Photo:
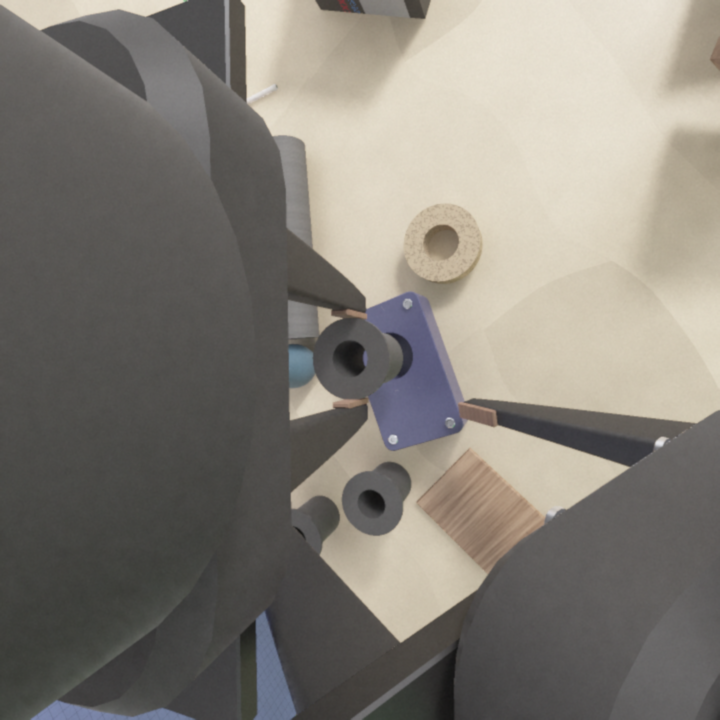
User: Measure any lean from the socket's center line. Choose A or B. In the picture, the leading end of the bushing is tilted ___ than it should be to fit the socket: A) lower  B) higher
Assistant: A
